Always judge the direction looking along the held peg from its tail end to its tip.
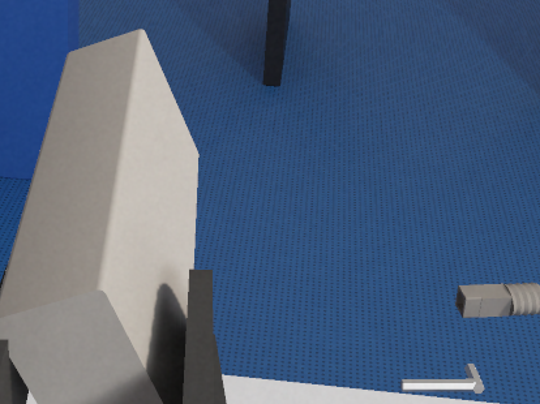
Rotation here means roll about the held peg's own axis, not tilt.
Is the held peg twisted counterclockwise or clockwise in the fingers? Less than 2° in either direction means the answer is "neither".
Counterclockwise
